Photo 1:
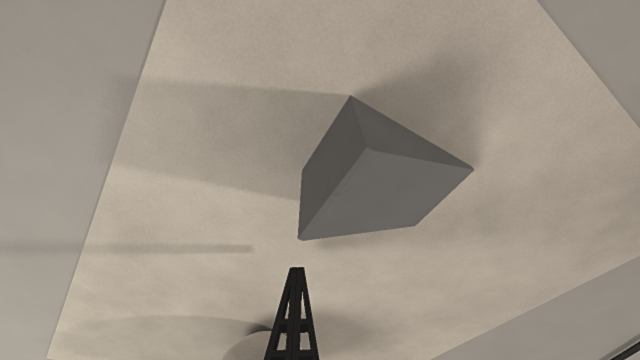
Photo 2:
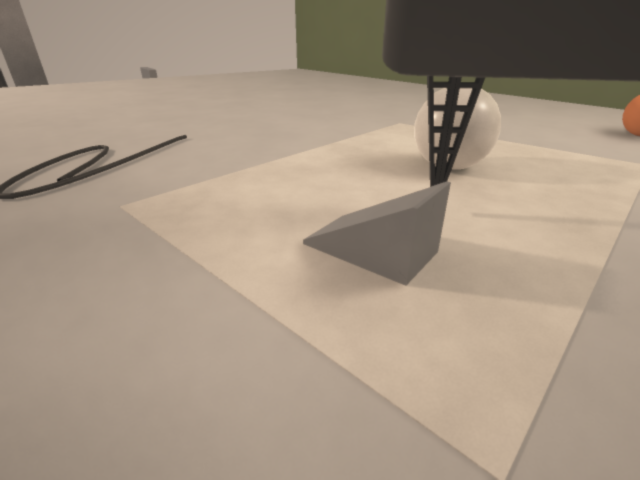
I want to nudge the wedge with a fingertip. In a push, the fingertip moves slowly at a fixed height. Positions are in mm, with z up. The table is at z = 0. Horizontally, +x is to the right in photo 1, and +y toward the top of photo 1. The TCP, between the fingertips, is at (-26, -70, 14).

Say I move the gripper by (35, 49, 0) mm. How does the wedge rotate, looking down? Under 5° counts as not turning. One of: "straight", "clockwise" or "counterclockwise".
counterclockwise

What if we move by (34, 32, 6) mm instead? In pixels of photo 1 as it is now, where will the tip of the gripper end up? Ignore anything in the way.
(372, 235)

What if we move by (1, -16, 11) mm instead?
(299, 309)
